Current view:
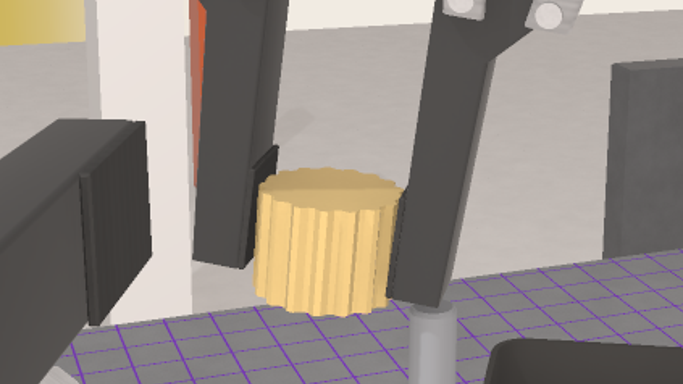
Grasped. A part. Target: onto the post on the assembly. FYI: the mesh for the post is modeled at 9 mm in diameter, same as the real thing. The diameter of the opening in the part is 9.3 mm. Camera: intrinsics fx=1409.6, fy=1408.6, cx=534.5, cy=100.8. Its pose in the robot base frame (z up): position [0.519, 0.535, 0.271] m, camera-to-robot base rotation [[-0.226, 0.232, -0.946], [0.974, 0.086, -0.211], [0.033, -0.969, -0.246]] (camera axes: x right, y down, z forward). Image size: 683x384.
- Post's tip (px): (433, 305)
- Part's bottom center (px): (325, 288)
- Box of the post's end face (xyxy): [413, 298, 452, 313]
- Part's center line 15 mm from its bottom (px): (330, 213)
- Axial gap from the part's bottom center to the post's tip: 1.9 mm
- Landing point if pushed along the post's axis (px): (325, 298)
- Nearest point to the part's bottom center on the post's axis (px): (433, 296)
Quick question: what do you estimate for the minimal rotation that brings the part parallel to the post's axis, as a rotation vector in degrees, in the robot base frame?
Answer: [4, 2, 0]
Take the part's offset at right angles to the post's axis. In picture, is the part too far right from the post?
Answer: No
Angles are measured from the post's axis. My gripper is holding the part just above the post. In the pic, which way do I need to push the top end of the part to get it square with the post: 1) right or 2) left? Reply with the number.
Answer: 2
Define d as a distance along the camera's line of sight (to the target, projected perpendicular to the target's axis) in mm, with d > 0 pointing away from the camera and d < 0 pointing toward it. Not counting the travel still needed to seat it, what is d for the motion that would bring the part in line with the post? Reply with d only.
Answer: -4.2
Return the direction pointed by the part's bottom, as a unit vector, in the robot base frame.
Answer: [0.03, -0.07, -1.00]
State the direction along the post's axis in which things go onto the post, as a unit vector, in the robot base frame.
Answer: [0.00, 0.00, -1.00]
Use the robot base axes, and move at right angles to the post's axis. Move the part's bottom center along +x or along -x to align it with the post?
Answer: -x
